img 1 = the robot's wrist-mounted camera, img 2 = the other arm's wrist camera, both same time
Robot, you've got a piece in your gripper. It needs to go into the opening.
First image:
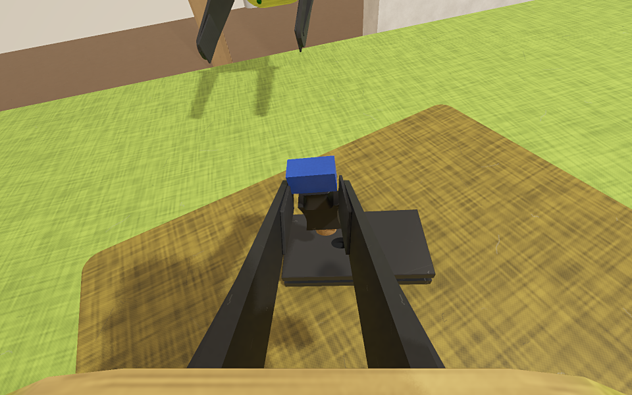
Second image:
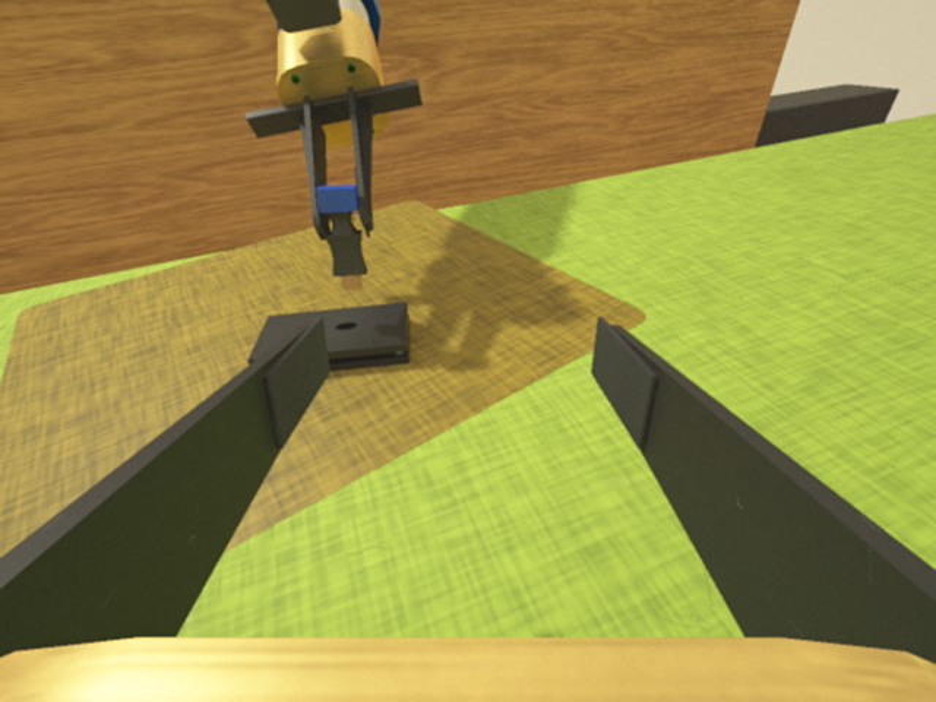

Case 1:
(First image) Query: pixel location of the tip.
(326, 230)
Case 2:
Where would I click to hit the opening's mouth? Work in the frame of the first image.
(341, 242)
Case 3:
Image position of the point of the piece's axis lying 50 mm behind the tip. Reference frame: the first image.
(312, 175)
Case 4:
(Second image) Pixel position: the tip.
(352, 288)
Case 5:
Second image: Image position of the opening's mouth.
(346, 326)
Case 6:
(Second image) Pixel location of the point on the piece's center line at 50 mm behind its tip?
(338, 199)
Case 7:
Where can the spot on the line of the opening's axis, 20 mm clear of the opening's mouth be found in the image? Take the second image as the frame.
(338, 297)
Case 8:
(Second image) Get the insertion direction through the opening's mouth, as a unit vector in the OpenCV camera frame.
[0.06, 0.79, 0.61]
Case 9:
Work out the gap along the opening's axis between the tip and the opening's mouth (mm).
22.5 mm
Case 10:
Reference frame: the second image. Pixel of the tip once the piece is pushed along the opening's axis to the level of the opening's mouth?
(360, 320)
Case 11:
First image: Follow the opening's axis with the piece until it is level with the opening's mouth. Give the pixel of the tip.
(328, 250)
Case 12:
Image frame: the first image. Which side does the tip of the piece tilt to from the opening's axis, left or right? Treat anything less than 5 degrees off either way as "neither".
neither
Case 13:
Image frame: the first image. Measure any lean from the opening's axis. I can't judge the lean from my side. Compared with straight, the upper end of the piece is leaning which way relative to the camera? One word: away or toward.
toward
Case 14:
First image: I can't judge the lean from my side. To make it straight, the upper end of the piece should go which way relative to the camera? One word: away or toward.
away
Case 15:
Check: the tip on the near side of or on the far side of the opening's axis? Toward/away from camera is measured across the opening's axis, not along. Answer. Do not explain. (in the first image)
near side
